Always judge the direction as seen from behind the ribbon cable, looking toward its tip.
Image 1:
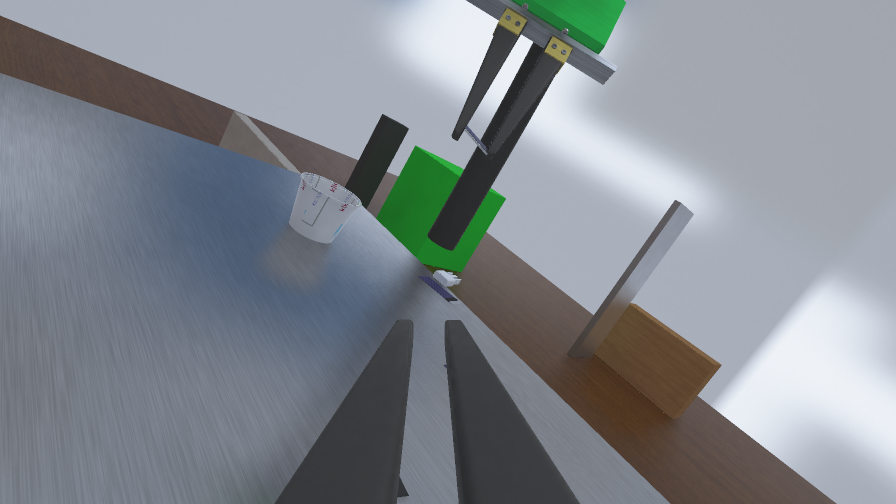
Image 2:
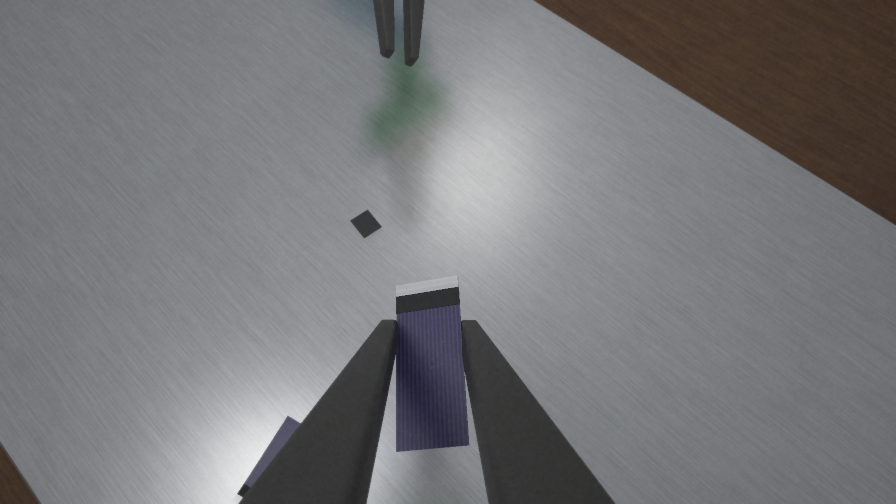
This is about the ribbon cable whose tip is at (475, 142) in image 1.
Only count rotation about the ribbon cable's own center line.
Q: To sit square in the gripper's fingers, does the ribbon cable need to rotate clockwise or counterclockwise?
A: clockwise

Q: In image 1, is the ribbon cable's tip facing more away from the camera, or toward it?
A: toward
